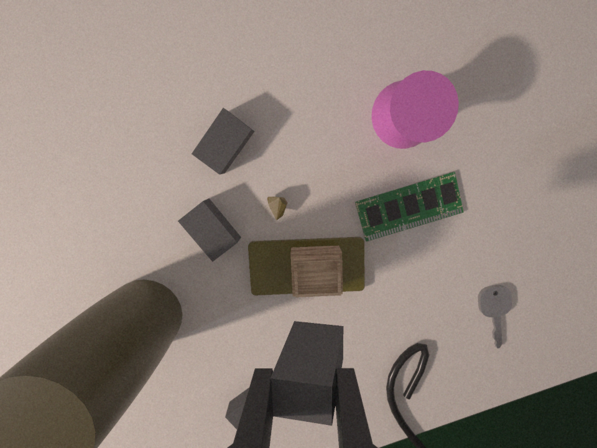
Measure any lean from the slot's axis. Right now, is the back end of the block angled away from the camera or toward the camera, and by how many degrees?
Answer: Away from the camera, 6 degrees
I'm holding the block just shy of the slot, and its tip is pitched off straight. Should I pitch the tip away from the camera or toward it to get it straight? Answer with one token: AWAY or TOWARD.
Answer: AWAY
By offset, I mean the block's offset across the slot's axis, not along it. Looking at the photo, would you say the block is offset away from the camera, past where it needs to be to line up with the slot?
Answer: Yes
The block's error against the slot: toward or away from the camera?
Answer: Away
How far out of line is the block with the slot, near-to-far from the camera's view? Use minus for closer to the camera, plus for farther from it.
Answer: +2.2 mm
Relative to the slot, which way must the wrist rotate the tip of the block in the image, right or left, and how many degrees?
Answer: Left, 14 degrees
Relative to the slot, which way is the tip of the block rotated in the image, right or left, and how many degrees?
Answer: Right, 14 degrees
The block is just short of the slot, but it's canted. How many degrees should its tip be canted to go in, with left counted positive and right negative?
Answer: +14°
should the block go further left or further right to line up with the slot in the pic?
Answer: further right
